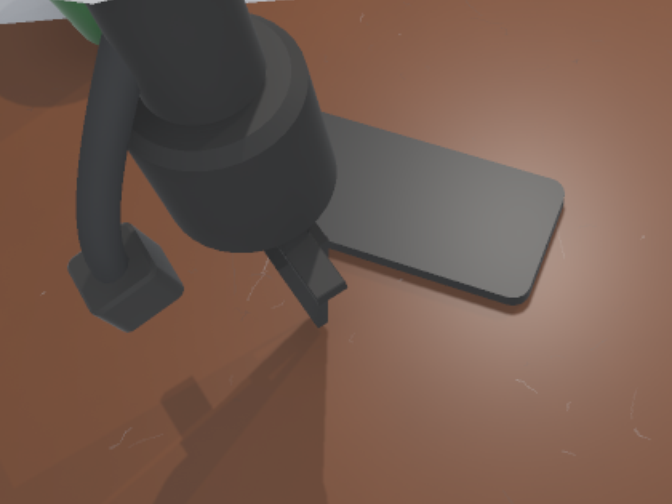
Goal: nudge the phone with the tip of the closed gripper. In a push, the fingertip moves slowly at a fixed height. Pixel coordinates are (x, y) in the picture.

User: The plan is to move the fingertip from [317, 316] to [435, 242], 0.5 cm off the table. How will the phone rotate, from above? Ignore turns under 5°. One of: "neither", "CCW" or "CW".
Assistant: CCW
